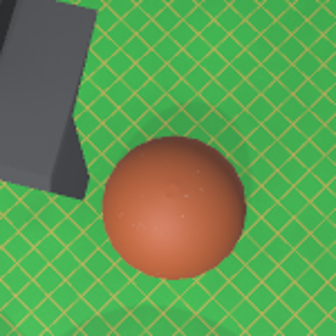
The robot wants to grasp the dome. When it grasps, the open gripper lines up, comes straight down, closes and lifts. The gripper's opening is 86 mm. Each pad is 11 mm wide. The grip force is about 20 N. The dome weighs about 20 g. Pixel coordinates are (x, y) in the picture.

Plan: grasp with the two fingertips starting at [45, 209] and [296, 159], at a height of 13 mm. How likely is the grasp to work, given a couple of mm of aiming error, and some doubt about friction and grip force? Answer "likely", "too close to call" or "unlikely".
too close to call
